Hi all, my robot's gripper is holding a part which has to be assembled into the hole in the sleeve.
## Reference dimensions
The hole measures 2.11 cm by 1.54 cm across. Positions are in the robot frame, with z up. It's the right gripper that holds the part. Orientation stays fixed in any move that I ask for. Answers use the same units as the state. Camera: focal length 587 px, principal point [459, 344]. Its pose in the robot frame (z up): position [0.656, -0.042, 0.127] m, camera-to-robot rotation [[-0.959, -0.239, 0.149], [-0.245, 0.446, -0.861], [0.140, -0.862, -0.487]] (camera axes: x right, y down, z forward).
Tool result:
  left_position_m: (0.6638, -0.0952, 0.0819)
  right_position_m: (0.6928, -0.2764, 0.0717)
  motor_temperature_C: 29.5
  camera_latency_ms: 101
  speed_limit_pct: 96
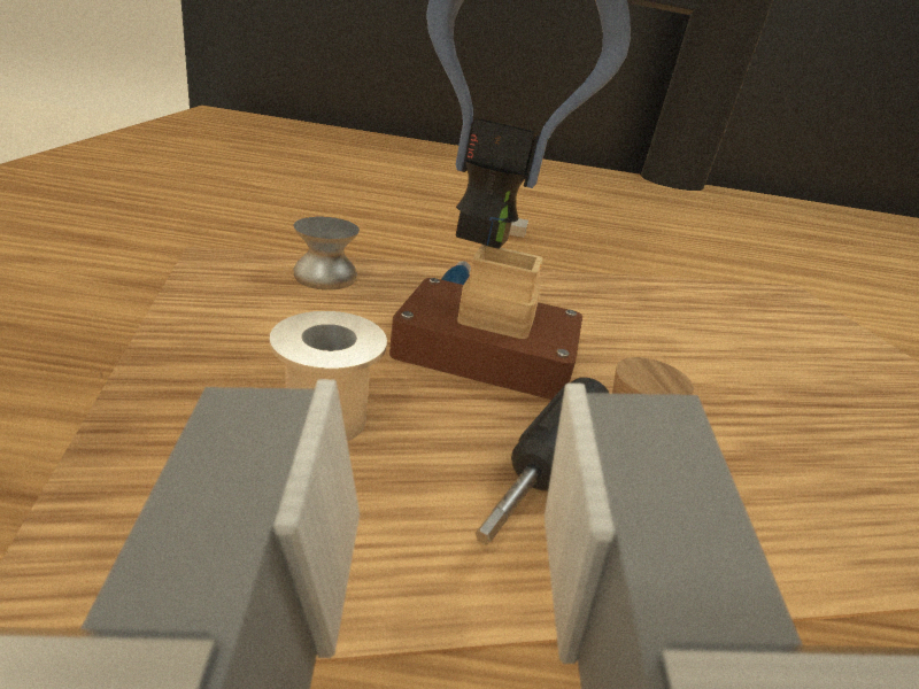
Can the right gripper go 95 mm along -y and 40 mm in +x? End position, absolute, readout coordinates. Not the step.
(0.7328, -0.3714, 0.0717)
